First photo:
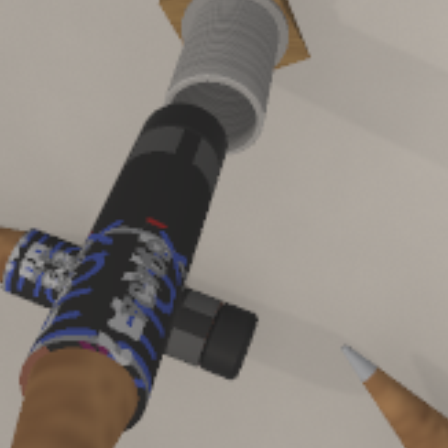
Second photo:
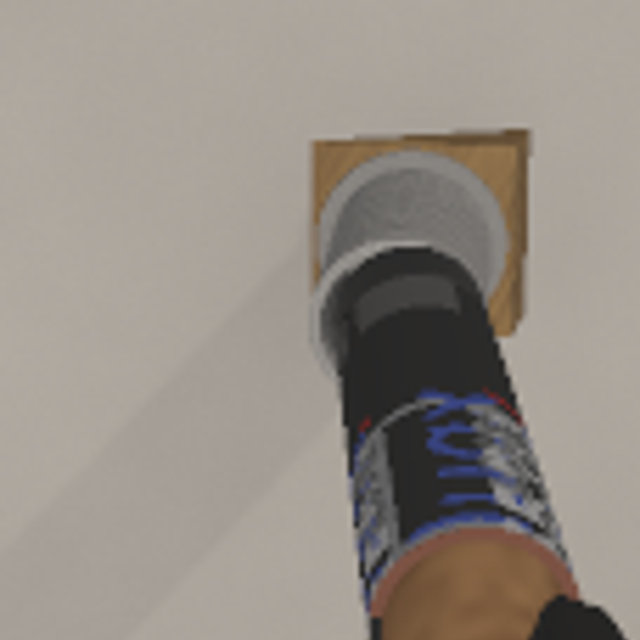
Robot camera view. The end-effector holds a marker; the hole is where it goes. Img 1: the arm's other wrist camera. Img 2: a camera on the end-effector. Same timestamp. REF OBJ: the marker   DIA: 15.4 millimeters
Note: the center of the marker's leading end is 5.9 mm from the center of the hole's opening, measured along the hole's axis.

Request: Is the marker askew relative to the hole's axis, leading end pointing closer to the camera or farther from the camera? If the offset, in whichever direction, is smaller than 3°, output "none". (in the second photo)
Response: none

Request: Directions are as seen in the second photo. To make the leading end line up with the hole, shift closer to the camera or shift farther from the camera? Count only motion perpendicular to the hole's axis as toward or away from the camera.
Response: Farther

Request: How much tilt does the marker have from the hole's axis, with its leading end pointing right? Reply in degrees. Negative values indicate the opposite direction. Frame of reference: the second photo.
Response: -8

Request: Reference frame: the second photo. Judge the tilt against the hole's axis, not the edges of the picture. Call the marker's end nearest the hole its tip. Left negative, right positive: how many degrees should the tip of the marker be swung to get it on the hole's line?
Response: 8°
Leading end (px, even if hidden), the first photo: (185, 138)
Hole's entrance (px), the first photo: (212, 118)
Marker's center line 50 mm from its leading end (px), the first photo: (102, 343)
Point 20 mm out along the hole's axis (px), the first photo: (193, 193)
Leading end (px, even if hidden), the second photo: (408, 314)
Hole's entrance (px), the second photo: (397, 327)
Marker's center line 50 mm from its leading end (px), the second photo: (463, 568)
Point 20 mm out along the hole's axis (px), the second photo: (385, 401)
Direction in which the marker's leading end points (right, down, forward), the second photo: [-0.13, -0.33, 0.94]
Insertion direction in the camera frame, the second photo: [0.00, -0.29, 0.96]
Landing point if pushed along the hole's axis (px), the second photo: (411, 294)
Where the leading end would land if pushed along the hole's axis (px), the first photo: (191, 118)

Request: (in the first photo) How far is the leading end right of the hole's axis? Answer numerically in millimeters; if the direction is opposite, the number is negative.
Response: -4

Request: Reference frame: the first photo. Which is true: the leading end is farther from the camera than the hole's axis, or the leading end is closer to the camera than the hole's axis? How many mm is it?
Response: Farther, 1 mm

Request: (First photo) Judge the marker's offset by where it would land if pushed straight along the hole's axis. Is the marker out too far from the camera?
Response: Yes
